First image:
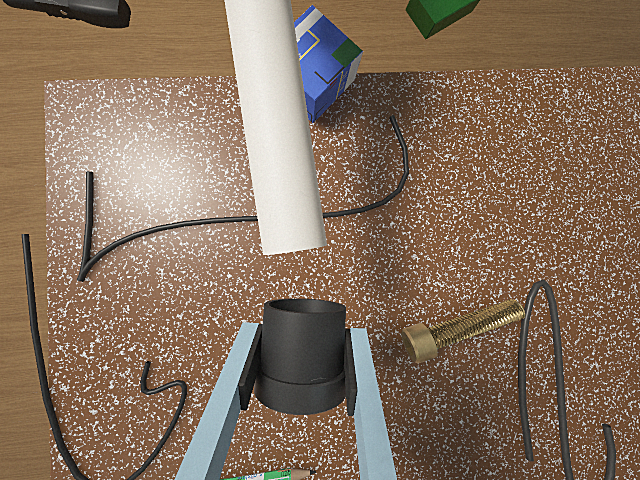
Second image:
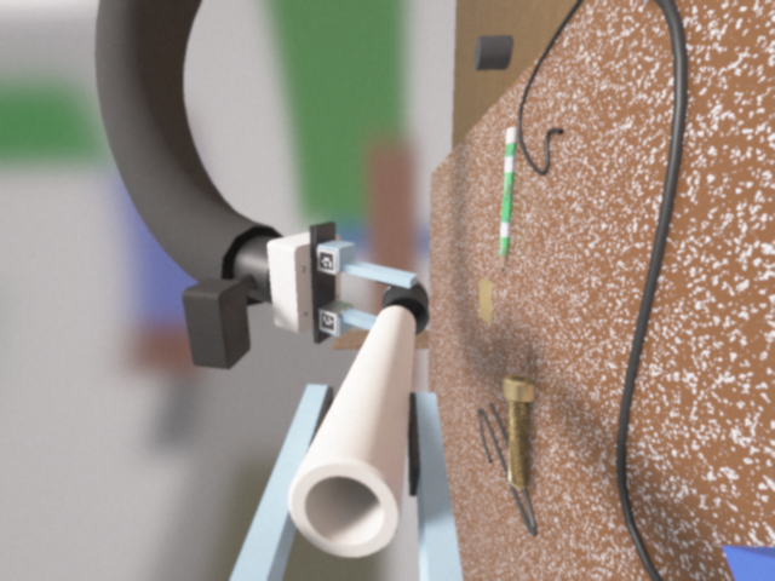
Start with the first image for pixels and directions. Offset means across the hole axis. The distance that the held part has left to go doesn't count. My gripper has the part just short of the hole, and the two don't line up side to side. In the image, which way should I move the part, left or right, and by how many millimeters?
Right, 4.5 mm

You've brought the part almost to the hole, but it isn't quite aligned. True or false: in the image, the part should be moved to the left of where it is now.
False

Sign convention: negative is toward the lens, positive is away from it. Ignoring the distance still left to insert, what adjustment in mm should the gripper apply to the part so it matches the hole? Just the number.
6.1

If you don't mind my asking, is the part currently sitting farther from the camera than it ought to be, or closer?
closer

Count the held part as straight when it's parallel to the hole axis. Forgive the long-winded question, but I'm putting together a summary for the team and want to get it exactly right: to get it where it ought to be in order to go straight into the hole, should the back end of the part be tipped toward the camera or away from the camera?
Away

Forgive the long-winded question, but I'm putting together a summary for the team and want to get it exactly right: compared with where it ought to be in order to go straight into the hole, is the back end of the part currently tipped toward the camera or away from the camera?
Toward

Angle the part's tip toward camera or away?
toward

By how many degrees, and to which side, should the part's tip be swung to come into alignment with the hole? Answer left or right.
12 degrees, left

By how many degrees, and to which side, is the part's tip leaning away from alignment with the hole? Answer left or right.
12 degrees, right

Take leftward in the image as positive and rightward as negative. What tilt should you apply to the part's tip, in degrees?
12°
